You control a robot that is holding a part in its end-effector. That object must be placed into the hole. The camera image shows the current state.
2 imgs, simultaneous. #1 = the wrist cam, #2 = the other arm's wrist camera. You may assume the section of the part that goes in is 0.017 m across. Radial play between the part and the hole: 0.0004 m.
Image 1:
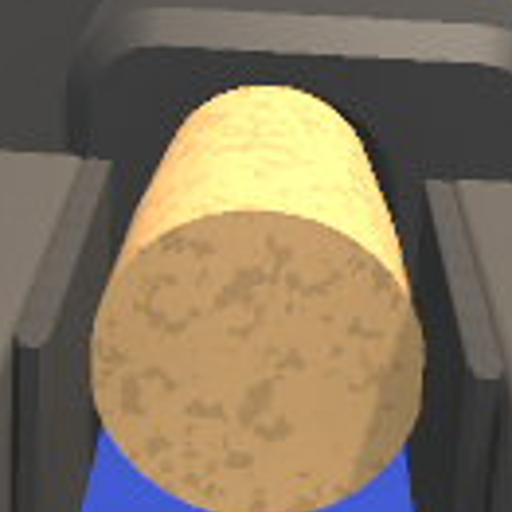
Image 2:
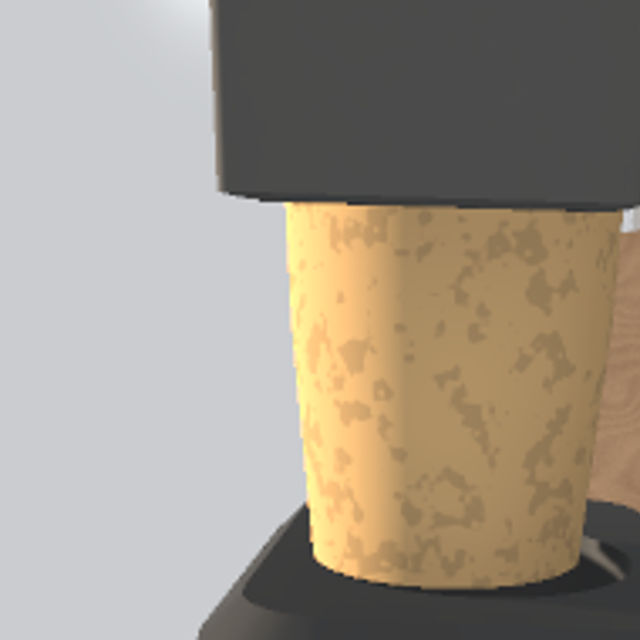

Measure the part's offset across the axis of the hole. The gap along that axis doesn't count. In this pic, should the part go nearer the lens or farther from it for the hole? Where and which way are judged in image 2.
Farther
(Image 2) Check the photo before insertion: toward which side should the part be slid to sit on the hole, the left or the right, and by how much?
The right, 2 mm
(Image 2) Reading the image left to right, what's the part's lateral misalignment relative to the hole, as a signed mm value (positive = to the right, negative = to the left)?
-2 mm
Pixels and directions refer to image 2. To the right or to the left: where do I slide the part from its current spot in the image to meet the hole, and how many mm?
To the right, 2 mm
